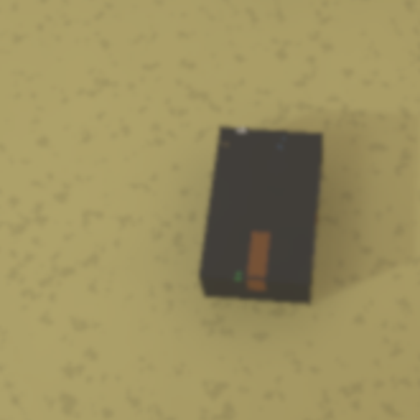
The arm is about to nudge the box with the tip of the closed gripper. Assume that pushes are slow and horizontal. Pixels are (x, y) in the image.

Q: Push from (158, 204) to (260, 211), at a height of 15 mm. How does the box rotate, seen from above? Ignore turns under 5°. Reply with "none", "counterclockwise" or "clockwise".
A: none
